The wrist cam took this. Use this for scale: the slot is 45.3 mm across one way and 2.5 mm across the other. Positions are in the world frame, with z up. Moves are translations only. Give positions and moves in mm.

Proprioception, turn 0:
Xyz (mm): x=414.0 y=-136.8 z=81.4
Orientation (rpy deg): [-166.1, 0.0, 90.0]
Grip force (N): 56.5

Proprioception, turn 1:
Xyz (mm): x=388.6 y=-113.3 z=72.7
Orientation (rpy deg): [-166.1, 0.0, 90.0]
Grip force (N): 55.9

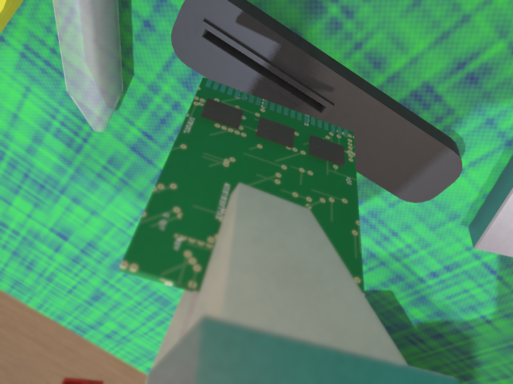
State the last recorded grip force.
55.9 N

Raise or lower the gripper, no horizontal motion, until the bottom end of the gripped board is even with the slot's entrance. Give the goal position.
x=388.6 y=-113.3 z=49.8
